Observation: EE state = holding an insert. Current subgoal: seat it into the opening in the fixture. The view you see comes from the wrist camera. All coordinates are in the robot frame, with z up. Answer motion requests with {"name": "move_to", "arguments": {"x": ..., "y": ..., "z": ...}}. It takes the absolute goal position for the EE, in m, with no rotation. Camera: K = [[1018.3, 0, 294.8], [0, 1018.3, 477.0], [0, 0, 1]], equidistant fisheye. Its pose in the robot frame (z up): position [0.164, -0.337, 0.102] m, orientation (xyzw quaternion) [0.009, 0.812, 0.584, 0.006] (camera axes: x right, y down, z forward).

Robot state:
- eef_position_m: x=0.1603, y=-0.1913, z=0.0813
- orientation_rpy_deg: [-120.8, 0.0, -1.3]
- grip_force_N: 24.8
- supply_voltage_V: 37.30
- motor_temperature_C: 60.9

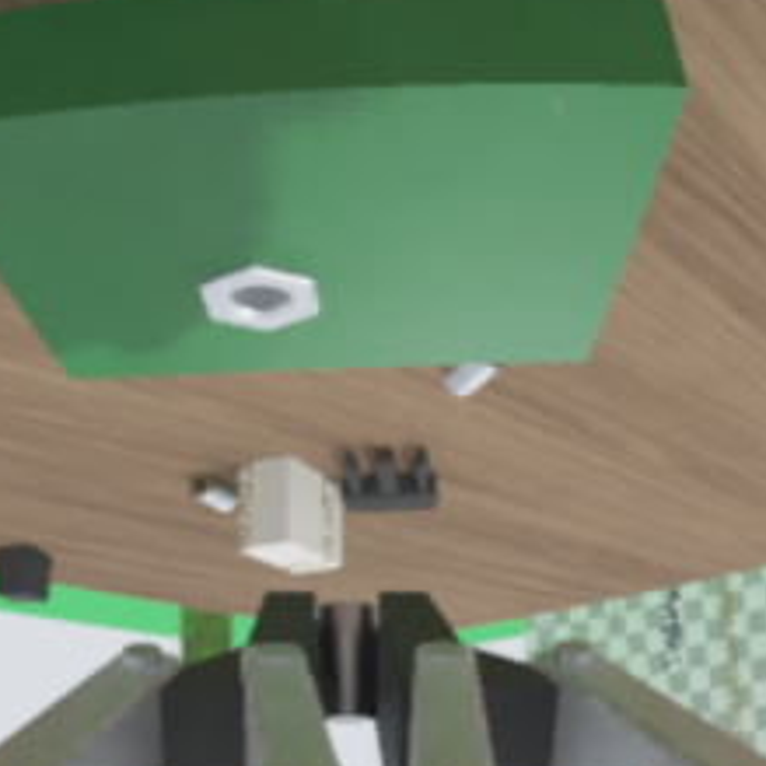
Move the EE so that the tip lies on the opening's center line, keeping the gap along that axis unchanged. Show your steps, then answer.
Now at x=0.1603, y=-0.1913, z=0.0813
Move by x=0.0131, y=0.0036, z=0.0000
x: 0.1603 + 0.0131 = 0.1734
y: -0.1913 + 0.0036 = -0.1877
z: 0.0813 + 0.0000 = 0.0813
Answer: {"name": "move_to", "arguments": {"x": 0.1734, "y": -0.1877, "z": 0.0813}}
